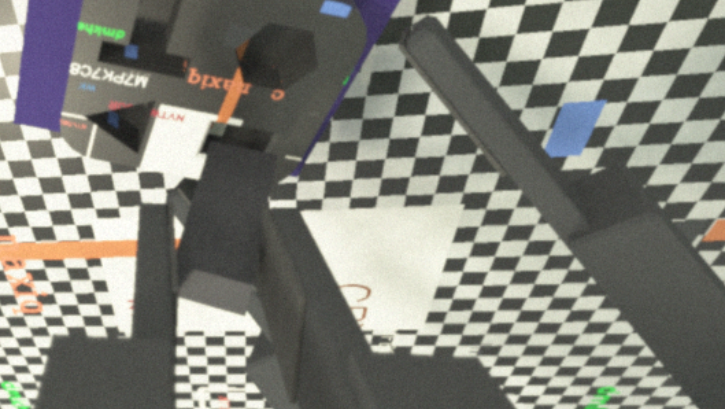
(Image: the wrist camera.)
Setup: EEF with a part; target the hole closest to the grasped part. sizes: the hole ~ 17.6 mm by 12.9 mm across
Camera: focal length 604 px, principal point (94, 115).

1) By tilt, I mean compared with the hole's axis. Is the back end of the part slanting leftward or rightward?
It slants leftward.
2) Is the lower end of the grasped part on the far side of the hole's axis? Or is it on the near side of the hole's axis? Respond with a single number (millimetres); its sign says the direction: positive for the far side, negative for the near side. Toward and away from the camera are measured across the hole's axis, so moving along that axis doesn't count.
-1.5
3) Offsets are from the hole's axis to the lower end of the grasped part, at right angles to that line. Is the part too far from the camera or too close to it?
Too close to the camera, by 1.5 mm.
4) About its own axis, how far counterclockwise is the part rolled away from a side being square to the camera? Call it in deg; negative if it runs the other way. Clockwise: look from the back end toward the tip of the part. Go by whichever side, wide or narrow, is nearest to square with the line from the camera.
4
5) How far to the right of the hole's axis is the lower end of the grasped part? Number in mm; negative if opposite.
0.7
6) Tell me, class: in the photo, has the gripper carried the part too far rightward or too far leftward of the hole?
It has carried it too far rightward.
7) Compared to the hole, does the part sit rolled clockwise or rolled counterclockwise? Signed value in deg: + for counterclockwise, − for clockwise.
13
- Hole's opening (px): (236, 145)
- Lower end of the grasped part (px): (241, 164)
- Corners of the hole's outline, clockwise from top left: (212, 123), (274, 135), (258, 167), (198, 155)
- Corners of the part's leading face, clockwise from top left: (210, 141), (277, 154), (271, 187), (207, 173)
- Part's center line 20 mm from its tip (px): (226, 221)
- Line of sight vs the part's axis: 46 deg
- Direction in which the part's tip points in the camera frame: [0.34, -0.64, 0.69]
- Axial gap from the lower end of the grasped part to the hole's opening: 9.1 mm
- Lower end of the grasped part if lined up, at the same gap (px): (239, 168)
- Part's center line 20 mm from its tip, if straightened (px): (249, 223)
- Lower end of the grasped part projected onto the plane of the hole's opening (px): (238, 141)
